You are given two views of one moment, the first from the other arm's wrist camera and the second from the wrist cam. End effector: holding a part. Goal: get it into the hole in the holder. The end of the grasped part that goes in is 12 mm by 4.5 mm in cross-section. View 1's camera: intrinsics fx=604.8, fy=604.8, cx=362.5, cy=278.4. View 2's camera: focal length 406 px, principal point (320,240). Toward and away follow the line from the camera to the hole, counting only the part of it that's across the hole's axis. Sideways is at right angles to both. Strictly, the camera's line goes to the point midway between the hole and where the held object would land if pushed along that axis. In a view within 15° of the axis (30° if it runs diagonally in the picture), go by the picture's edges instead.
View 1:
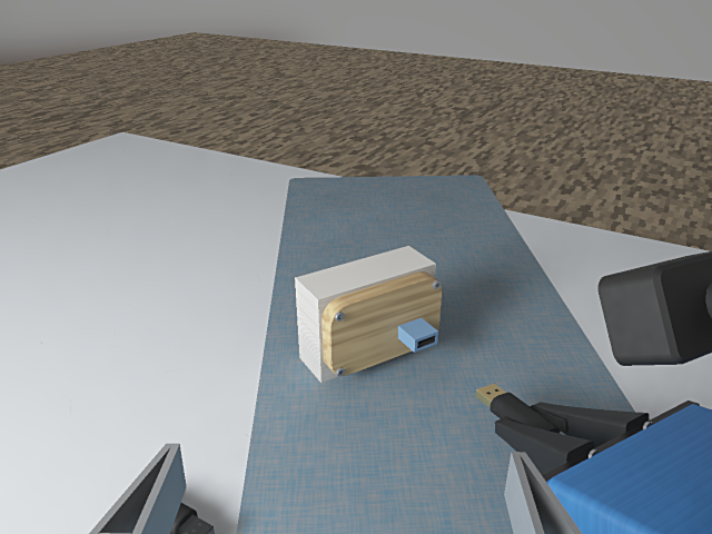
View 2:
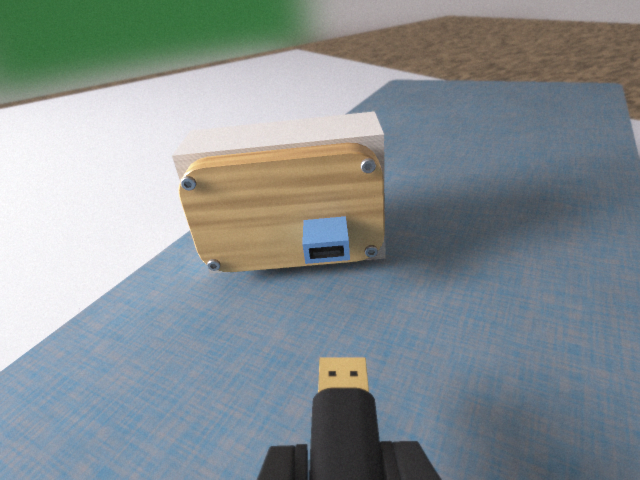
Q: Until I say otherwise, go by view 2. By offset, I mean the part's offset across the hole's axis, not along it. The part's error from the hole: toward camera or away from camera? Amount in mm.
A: Away from camera, 2.8 mm.
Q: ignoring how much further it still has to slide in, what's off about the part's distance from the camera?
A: it's too far
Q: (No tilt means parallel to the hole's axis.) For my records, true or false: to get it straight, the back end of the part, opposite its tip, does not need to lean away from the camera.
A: False
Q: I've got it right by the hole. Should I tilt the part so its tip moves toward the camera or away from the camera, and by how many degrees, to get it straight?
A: Tip toward the camera, 5°
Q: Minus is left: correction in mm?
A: -2.9 mm
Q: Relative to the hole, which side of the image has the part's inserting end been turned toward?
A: Right
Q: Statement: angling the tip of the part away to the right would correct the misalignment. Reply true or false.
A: false
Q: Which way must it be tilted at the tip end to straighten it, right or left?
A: left
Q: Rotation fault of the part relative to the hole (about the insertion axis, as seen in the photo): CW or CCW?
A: CW
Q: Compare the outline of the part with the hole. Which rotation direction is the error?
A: Clockwise
